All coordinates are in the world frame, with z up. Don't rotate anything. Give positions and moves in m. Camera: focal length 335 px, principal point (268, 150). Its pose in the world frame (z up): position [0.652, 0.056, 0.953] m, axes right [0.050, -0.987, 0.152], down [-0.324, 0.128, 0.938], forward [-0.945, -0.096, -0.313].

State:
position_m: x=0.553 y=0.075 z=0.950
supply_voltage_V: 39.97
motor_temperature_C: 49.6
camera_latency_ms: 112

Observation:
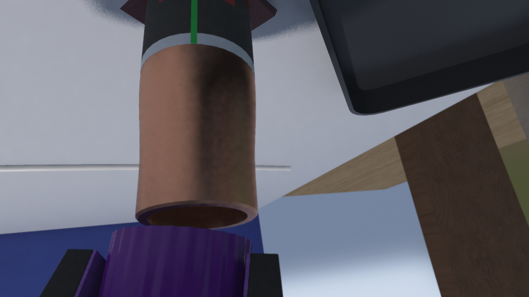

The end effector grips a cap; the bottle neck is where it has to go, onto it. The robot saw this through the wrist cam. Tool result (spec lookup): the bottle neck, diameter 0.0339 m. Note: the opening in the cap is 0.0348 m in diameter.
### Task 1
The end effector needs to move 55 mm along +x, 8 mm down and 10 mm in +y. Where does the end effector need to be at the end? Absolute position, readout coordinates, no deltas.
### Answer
x=0.608 y=0.085 z=0.942
